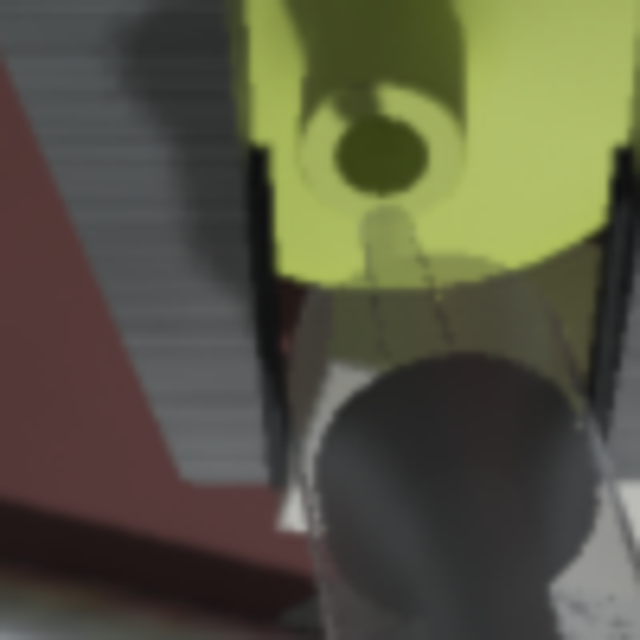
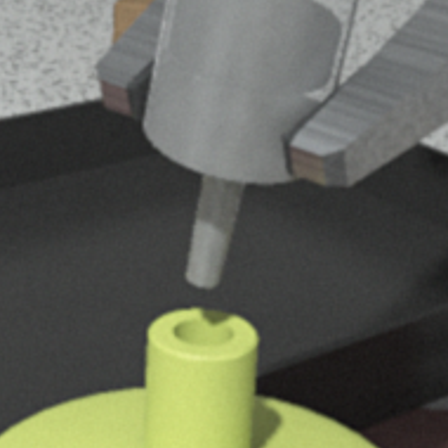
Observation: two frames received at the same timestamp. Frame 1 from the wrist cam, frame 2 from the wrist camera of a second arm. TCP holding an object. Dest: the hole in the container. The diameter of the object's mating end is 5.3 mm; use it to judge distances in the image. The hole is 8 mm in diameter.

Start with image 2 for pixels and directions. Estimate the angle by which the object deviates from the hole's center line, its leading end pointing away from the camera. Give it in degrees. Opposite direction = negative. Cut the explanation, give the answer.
6
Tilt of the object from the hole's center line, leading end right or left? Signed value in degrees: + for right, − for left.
-7
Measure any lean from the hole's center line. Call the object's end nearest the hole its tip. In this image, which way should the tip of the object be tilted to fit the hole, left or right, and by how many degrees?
Right, 7 degrees
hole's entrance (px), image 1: (381, 156)
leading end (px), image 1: (385, 226)
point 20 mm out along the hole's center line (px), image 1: (377, 296)
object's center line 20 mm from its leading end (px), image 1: (424, 373)
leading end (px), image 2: (202, 278)
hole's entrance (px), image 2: (203, 332)
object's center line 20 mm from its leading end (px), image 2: (232, 139)
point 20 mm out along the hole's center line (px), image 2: (212, 188)
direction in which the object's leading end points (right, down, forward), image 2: [-0.18, 0.88, 0.44]
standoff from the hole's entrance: 8.2 mm
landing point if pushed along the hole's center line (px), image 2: (199, 336)
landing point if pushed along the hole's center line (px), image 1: (386, 171)
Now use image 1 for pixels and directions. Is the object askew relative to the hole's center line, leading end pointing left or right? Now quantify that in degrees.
10° left
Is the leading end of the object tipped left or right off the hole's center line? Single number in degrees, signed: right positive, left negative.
-10
